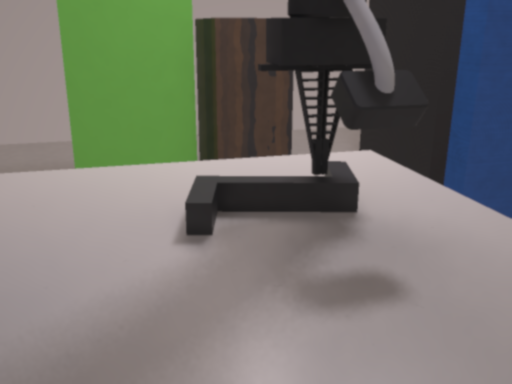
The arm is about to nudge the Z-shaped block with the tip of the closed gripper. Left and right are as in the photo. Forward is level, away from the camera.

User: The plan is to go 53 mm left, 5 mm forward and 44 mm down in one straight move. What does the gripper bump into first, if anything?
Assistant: The table
